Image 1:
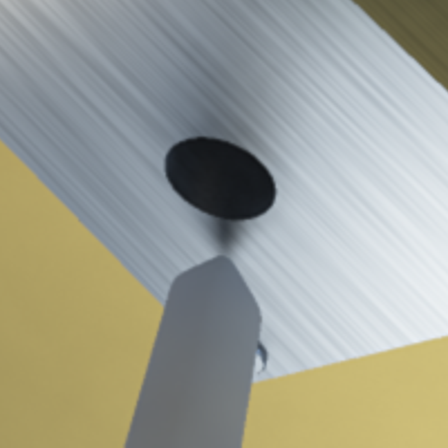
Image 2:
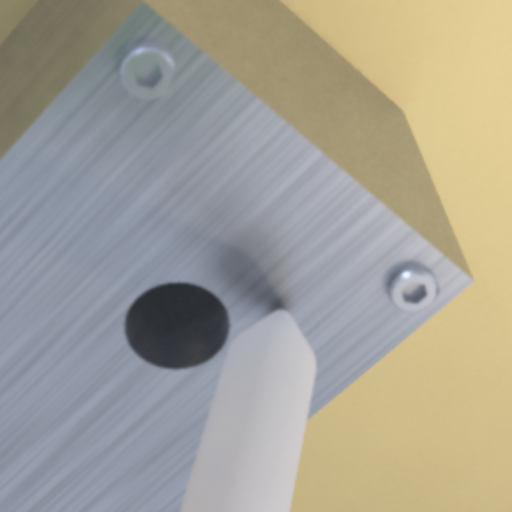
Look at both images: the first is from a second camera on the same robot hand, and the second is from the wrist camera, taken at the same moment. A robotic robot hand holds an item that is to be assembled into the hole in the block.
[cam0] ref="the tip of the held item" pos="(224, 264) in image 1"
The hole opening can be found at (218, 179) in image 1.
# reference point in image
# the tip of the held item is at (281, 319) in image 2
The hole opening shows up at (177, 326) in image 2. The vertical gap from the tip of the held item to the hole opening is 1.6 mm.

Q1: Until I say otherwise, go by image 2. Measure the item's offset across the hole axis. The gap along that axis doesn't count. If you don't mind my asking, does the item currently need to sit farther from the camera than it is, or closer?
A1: farther
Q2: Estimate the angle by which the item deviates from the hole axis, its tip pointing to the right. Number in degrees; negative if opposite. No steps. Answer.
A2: 13
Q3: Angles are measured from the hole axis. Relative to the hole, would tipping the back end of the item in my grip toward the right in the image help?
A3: Yes
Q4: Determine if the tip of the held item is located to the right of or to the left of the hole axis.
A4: Right
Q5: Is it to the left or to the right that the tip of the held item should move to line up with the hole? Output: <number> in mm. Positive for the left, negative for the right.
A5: 13.2
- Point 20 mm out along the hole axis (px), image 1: (191, 294)
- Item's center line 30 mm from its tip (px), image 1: (190, 415)
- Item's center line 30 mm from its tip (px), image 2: (244, 473)
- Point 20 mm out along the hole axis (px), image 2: (181, 425)
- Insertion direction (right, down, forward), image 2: [0.00, -0.56, 0.83]
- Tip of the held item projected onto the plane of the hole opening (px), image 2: (280, 311)
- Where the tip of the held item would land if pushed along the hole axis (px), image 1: (225, 255)
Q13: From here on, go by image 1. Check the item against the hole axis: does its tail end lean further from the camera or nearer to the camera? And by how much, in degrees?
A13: Nearer, 13°
